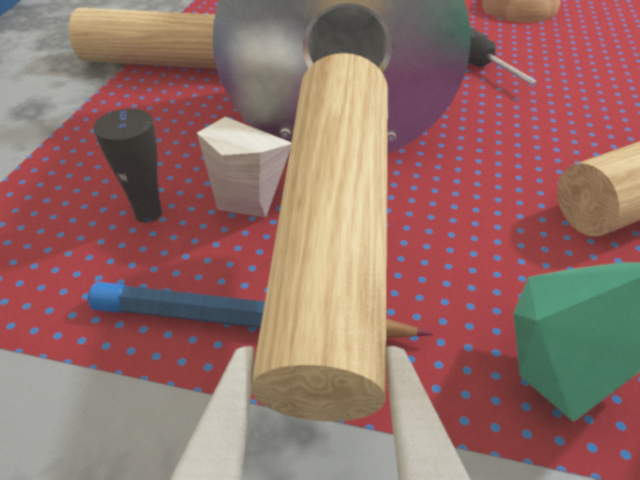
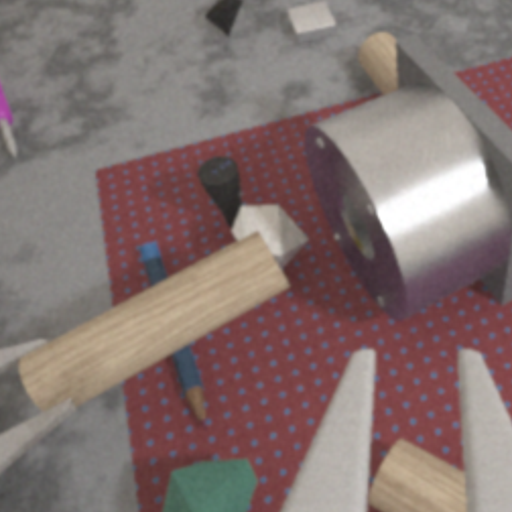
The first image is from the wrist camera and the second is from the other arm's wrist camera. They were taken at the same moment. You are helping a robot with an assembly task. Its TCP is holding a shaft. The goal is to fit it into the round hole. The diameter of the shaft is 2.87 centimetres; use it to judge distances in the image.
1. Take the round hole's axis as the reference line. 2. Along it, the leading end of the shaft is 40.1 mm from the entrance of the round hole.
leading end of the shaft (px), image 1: (344, 91)
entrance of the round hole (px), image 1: (347, 48)
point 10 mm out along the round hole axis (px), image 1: (346, 60)
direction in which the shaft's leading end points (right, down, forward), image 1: [0.08, -0.78, 0.63]
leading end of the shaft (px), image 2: (274, 258)
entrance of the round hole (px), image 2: (354, 225)
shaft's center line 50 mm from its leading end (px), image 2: (169, 316)
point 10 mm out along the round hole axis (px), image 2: (335, 234)
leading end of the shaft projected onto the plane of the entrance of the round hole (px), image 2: (354, 220)
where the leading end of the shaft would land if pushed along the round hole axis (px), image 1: (347, 40)

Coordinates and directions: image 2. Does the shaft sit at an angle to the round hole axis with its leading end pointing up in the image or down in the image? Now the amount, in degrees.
up, 4°

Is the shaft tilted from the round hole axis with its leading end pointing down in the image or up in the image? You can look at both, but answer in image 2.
up

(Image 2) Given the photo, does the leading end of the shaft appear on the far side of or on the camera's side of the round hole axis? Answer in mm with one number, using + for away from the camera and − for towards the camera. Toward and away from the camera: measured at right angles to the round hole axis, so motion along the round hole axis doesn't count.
-2.7

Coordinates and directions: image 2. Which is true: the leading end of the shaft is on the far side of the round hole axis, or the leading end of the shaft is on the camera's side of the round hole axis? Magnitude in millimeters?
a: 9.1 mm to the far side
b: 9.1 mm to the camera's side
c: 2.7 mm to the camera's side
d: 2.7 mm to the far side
c

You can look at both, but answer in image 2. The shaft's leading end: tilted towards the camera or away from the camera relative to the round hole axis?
towards

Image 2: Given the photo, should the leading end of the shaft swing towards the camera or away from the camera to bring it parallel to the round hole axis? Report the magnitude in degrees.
away, 7°

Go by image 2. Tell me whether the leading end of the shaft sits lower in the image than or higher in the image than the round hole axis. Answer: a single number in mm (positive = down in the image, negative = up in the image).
-2.1

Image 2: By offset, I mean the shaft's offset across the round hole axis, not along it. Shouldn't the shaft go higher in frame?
No

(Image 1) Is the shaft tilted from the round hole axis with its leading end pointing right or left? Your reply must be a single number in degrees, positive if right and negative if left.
1

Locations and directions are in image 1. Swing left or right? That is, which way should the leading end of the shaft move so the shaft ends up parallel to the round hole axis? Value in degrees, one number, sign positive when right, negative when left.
-1
